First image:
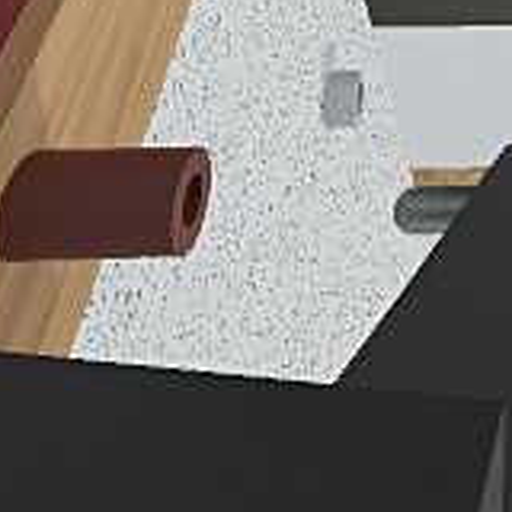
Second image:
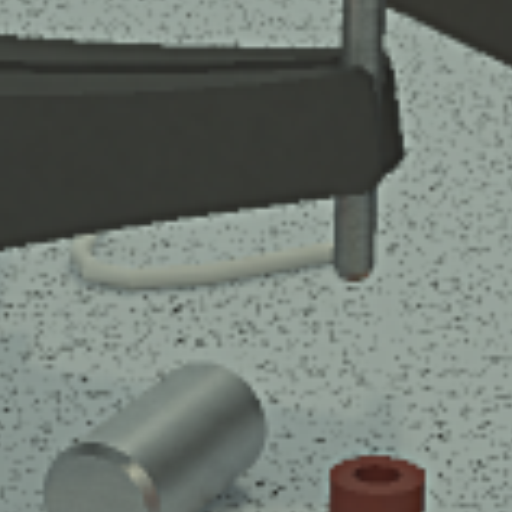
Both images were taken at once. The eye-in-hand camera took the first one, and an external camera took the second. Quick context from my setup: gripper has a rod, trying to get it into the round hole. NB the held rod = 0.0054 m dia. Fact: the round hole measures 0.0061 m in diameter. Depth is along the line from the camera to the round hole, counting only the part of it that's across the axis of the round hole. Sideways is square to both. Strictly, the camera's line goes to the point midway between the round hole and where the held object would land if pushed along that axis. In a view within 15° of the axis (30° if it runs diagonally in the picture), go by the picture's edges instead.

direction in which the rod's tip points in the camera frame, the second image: [-0.03, 0.92, 0.38]
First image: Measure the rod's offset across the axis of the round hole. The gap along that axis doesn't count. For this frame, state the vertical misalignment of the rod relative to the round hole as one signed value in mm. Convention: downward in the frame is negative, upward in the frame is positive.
-1.8 mm
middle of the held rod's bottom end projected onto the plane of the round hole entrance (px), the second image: (347, 469)
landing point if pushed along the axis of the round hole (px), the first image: (179, 216)
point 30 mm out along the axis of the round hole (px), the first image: (430, 194)
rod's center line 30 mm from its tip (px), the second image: (362, 50)
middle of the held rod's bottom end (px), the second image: (352, 281)
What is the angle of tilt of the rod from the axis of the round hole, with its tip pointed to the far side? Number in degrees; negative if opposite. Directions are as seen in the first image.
-0.8
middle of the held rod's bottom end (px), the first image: (393, 211)
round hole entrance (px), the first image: (192, 200)
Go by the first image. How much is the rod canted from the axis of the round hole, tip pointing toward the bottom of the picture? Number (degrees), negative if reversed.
+0.4
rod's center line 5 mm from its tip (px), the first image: (434, 209)
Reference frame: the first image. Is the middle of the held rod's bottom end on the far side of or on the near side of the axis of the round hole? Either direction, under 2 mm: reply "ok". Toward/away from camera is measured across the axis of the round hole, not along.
near side
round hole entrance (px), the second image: (377, 474)
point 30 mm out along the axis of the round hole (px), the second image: (384, 254)
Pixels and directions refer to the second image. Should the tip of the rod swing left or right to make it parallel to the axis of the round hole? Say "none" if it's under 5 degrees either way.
none
